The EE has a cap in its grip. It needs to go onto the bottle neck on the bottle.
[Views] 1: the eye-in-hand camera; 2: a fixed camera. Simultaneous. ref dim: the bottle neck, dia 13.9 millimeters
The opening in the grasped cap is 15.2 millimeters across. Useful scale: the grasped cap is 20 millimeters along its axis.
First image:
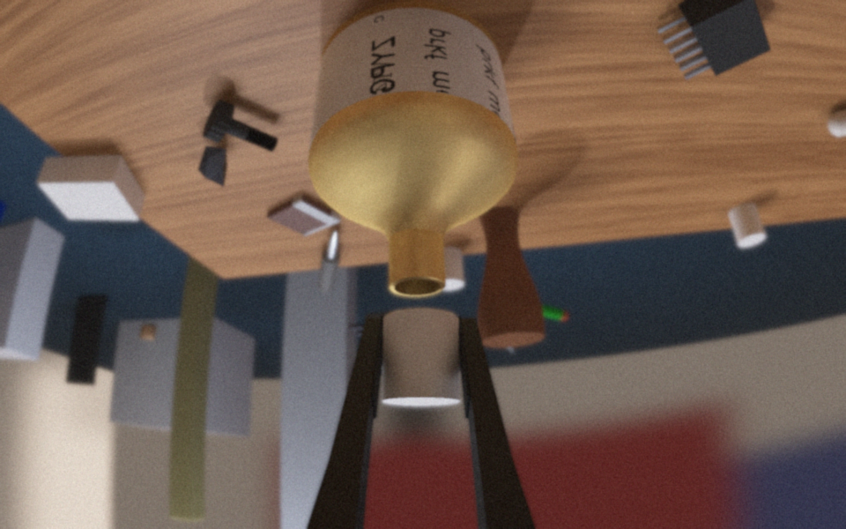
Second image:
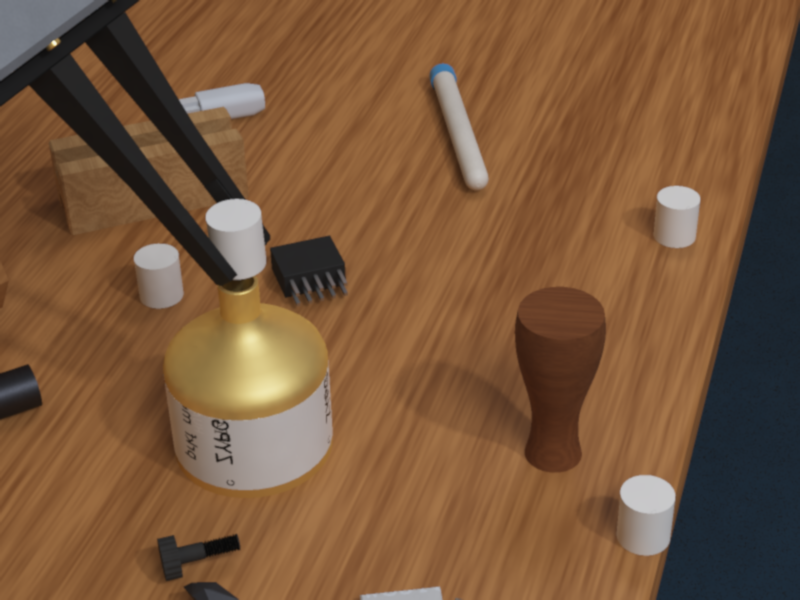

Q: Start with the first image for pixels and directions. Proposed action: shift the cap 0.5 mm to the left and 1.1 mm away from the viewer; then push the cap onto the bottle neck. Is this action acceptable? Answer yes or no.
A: No. That move goes the wrong way. Tilt the cap's rear end 2° to the right, pivoting on its leading end. Move the cap 0.5 mm to the left and 1.1 mm toward the viewer. Then guide it straight on.
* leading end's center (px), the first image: (420, 319)
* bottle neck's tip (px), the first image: (417, 287)
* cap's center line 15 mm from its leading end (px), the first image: (420, 380)
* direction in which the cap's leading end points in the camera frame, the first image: [0.00, -0.92, 0.40]
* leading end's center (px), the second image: (239, 263)
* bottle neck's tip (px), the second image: (237, 281)
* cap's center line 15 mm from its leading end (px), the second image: (234, 227)
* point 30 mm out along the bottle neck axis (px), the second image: (230, 208)
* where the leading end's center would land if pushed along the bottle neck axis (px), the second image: (241, 281)
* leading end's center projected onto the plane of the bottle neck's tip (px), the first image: (419, 289)

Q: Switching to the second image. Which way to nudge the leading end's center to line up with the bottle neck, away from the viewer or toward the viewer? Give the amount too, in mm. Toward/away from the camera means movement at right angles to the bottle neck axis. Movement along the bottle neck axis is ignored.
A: 0.2 mm away

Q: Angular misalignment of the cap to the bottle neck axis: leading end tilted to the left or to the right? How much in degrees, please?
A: 1° right

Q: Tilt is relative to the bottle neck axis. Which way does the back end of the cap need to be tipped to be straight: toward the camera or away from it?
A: The back end needs to be tipped away from the camera.

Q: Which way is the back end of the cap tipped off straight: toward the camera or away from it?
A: The back end is tipped toward the camera.

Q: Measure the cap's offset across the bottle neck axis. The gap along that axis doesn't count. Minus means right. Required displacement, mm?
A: 1.2 mm

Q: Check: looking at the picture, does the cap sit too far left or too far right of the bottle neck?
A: Too far right
